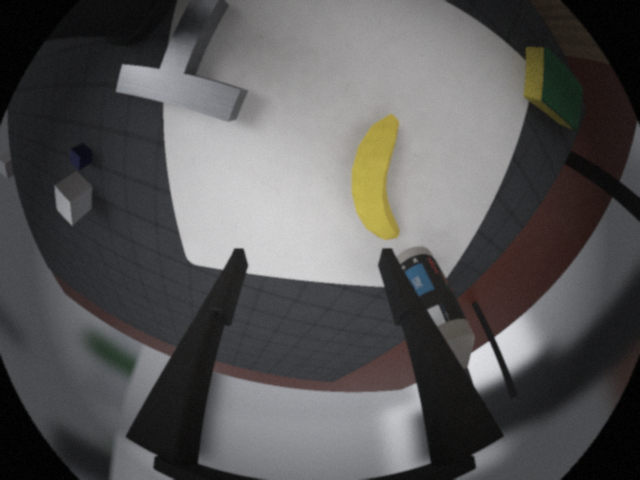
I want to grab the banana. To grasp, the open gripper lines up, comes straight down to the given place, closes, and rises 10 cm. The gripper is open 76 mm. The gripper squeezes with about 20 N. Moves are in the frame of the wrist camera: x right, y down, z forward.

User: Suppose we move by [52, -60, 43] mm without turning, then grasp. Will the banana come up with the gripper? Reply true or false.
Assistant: false

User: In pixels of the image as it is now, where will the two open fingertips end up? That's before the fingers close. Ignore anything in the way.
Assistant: [332, 176] and [420, 181]

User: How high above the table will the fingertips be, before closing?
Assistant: 32 mm
